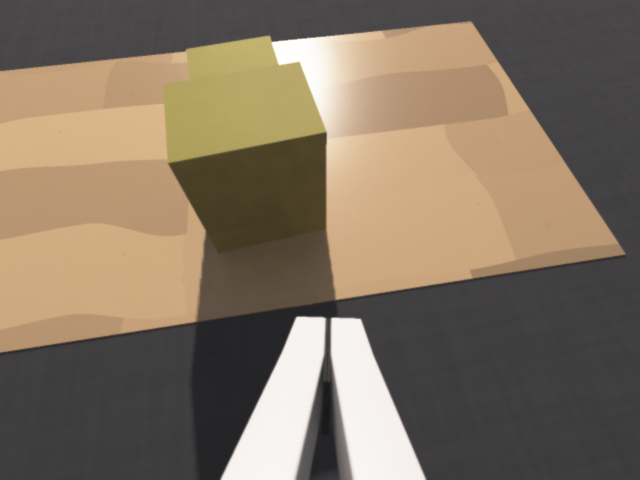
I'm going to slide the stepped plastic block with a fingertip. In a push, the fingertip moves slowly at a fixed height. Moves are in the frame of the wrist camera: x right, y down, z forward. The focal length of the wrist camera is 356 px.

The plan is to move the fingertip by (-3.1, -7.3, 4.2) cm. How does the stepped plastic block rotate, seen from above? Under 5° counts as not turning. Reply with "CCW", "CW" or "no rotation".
no rotation

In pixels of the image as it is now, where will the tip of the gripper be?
(252, 138)

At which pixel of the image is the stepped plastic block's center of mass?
(249, 137)

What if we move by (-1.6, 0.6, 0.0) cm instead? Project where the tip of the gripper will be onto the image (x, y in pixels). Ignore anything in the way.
(275, 361)

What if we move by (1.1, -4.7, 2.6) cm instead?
(356, 194)

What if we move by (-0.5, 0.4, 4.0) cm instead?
(313, 323)

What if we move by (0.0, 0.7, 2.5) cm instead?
(326, 340)

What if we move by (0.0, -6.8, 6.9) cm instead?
(324, 163)

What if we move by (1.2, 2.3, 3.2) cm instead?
(355, 376)
